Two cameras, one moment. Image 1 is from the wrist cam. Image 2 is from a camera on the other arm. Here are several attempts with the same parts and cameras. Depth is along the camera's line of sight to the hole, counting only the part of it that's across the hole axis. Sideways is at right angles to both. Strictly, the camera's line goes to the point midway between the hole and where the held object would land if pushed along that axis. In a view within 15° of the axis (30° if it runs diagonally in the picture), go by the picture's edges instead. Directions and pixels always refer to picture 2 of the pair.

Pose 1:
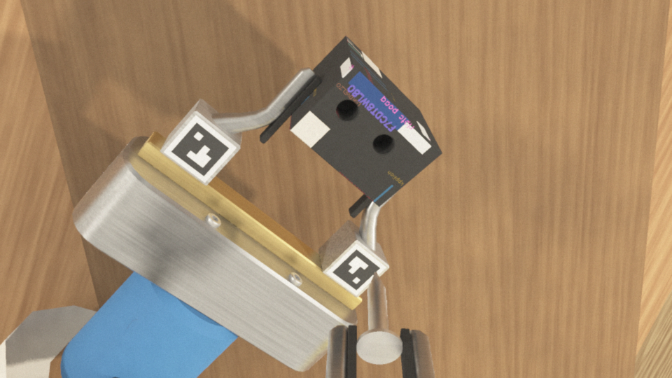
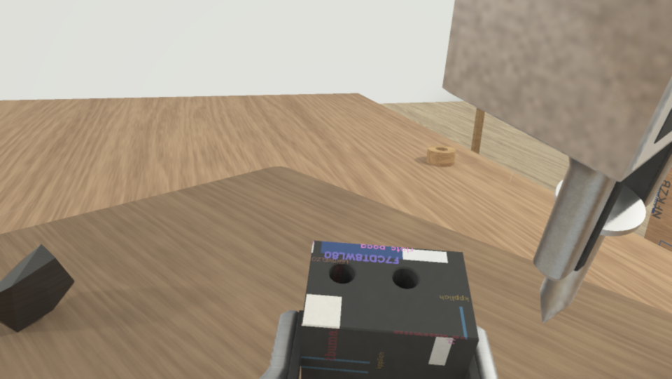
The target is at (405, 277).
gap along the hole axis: 20 mm

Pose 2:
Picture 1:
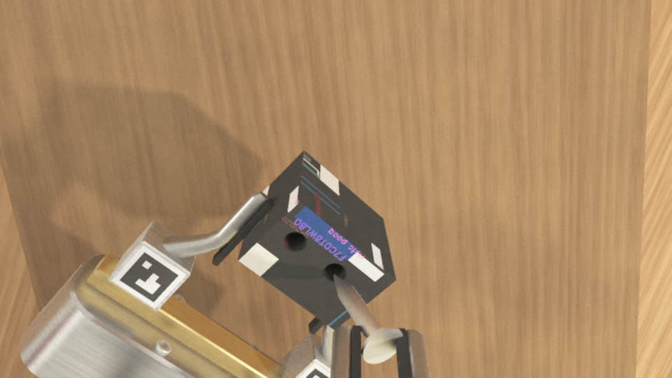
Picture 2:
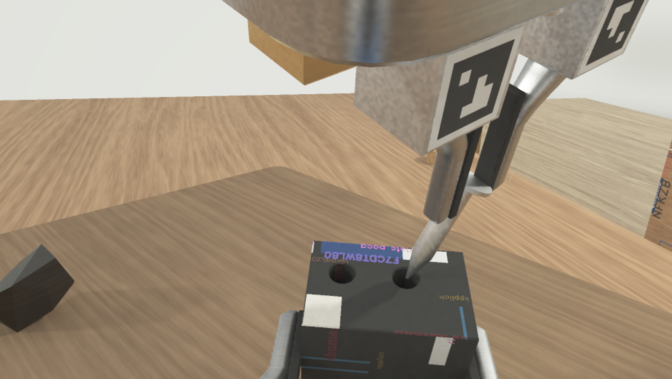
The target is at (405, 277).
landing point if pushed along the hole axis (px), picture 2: (407, 278)
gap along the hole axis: 0 mm
